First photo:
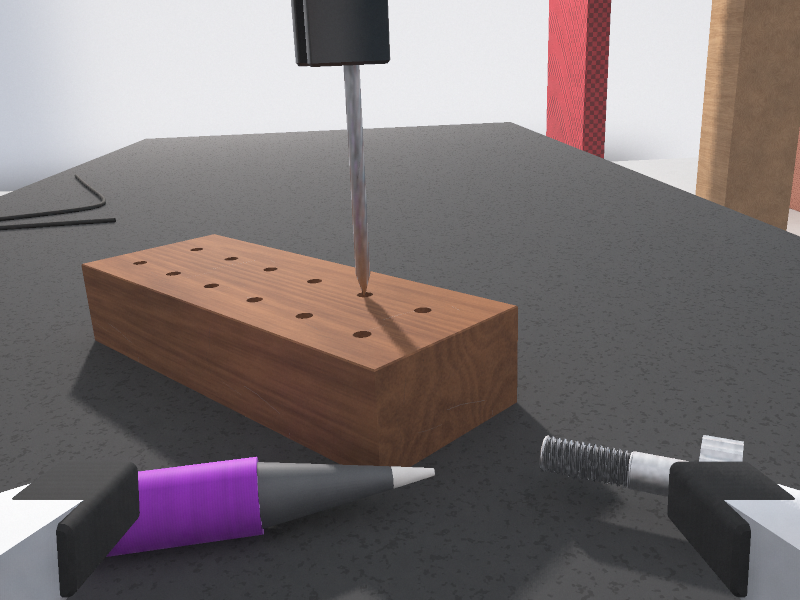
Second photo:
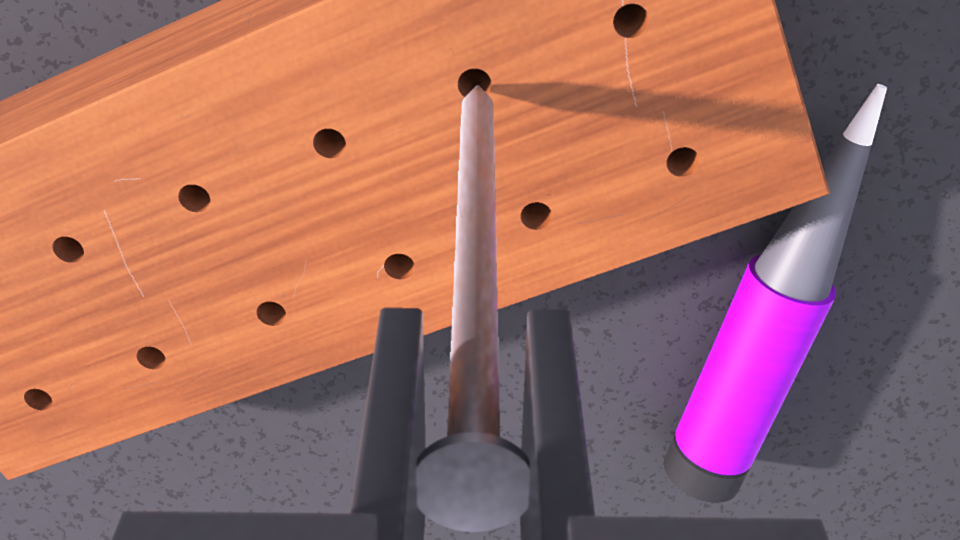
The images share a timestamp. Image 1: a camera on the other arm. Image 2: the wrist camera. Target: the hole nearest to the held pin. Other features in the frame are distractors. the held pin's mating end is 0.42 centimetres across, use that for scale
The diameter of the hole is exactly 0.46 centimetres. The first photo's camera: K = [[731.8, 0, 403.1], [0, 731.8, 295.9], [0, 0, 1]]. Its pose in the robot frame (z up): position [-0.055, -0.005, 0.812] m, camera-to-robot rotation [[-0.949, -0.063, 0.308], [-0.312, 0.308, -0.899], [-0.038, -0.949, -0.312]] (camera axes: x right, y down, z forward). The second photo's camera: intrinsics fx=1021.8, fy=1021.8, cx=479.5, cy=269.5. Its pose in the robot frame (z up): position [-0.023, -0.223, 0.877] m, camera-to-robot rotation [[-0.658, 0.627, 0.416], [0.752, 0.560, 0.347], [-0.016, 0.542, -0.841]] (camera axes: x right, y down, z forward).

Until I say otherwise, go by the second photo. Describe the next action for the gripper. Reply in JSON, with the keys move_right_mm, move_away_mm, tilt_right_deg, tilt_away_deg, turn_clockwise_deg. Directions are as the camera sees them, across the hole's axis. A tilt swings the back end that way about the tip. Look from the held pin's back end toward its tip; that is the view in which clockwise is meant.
{"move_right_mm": -0.4, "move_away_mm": -0.3, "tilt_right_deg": -1, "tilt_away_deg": 0, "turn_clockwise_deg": 0}
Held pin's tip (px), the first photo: (364, 294)
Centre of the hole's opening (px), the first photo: (364, 294)
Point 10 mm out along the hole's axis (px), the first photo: (362, 260)
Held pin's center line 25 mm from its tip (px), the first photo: (359, 208)
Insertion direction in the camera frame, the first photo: [0.04, 0.95, 0.31]
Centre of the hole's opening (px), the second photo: (474, 84)
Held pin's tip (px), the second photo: (477, 87)
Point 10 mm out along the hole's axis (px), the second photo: (473, 115)
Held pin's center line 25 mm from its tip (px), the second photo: (476, 173)
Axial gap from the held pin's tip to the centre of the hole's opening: 0 mm
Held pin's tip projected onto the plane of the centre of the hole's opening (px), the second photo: (477, 87)
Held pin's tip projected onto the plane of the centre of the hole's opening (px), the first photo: (364, 295)
